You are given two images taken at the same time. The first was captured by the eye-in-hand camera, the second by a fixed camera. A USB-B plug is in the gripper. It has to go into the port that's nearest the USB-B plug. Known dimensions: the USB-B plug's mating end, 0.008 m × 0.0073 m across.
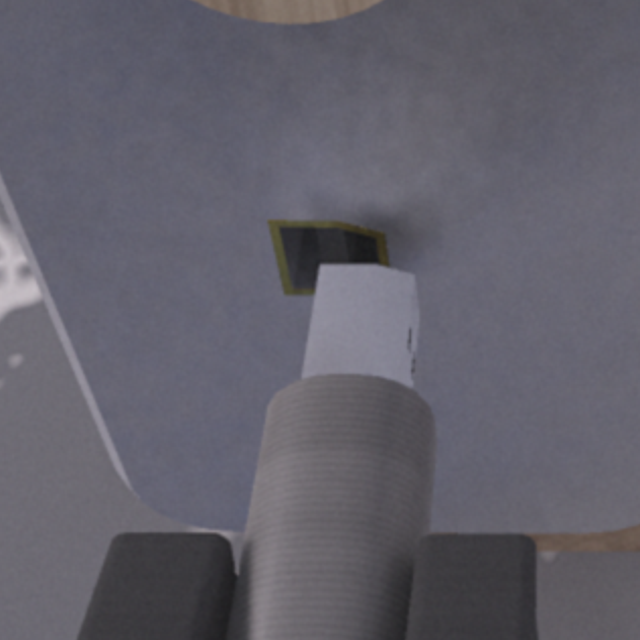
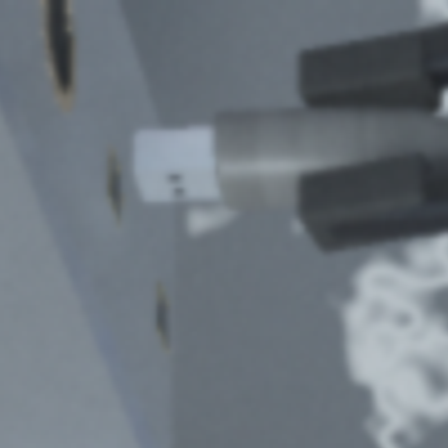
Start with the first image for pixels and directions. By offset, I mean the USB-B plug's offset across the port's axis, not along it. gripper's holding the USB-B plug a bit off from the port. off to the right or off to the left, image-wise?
to the right

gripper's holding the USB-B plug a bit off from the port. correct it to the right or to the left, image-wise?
to the left
